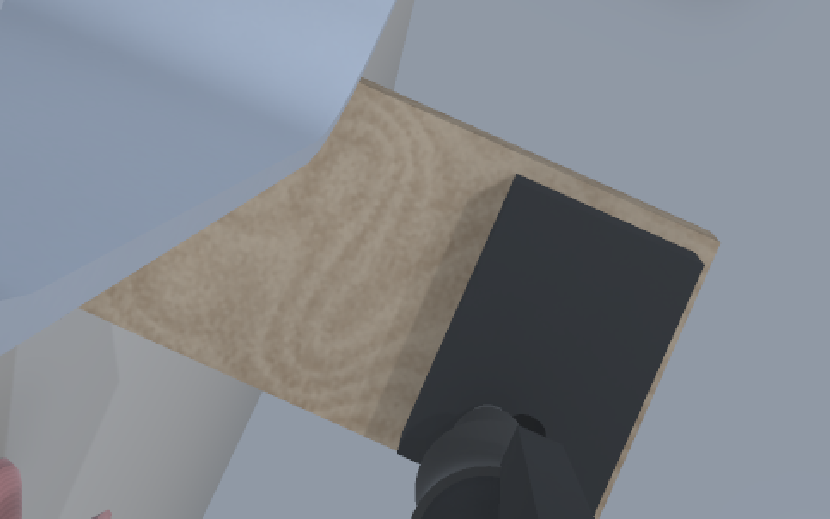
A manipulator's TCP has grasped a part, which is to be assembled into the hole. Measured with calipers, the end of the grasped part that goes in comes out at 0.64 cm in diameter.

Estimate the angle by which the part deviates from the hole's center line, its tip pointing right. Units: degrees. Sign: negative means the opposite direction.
-1
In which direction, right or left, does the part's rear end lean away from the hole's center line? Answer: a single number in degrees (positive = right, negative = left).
1
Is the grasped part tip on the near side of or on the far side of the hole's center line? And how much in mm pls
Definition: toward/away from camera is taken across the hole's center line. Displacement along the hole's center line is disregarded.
Near side, 2 mm
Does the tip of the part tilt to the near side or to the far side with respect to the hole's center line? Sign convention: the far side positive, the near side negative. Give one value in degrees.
0
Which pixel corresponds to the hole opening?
(521, 439)
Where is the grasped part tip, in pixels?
(487, 427)
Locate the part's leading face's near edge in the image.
(487, 403)
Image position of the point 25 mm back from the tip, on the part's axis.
(486, 515)
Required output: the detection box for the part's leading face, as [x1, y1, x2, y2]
[463, 403, 511, 451]
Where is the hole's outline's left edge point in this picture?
(496, 439)
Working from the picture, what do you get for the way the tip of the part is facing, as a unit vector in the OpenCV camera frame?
[0.00, 0.00, 1.00]
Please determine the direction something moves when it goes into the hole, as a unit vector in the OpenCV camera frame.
[0.02, 0.01, 1.00]
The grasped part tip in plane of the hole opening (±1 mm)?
Yes
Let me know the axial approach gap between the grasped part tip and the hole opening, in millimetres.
1 mm
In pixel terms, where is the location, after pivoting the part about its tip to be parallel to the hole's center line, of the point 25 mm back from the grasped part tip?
(482, 513)
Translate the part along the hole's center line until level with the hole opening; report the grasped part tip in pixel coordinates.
(487, 425)
